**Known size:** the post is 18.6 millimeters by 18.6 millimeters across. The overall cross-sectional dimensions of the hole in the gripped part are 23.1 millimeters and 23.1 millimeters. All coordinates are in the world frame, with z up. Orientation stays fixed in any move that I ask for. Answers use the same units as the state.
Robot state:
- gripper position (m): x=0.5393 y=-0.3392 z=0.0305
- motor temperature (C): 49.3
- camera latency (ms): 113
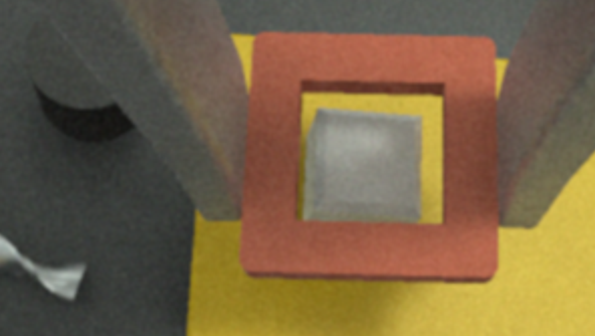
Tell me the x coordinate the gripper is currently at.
0.5393
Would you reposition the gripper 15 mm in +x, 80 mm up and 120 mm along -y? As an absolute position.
x=0.5543 y=-0.4592 z=0.1105
